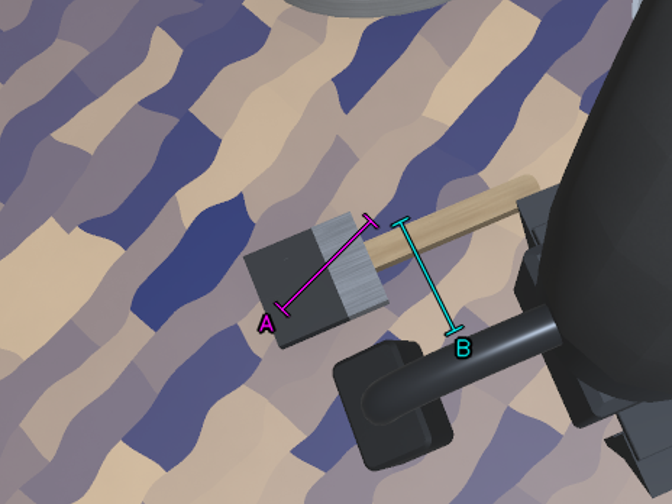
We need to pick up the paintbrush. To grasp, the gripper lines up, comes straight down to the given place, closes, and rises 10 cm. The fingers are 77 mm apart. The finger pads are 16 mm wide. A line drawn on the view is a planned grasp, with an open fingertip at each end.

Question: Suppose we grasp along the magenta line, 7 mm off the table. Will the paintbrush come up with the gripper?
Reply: No.
